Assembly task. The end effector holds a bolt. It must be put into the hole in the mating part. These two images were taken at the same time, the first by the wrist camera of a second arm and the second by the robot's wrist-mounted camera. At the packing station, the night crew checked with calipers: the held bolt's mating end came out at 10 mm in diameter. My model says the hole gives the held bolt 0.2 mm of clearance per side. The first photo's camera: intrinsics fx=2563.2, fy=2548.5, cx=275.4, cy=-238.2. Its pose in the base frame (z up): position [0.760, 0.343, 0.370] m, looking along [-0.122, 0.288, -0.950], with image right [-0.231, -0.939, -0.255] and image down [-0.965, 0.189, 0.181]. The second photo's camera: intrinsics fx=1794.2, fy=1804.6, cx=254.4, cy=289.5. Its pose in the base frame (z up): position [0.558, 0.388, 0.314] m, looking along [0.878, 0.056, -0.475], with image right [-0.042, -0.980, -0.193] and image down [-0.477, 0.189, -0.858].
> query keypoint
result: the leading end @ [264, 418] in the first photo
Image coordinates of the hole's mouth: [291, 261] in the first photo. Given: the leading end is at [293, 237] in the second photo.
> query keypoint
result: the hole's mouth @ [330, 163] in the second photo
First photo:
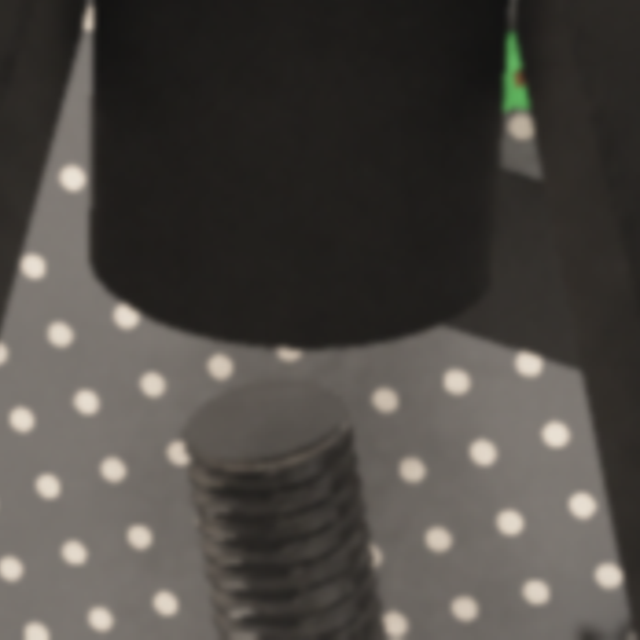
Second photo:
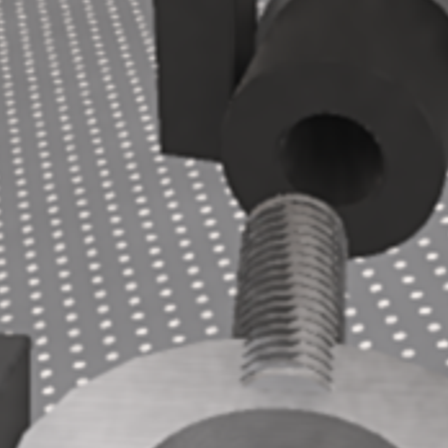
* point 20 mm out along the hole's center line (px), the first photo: [280, 584]
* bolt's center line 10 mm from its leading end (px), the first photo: [291, 572]
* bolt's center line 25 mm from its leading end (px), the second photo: [285, 404]
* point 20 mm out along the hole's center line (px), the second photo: [286, 274]
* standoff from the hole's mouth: 10.7 mm
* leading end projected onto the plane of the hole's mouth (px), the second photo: [316, 180]
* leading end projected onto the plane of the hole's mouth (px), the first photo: [270, 244]

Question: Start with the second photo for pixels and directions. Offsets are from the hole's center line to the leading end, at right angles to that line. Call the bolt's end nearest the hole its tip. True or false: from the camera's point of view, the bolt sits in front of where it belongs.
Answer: False

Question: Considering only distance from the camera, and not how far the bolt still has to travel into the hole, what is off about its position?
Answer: It is too far from the camera

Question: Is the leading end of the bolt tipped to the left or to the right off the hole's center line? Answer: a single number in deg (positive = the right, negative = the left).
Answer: -10.3

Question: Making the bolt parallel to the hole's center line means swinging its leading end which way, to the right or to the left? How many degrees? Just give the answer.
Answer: right, 10.3°
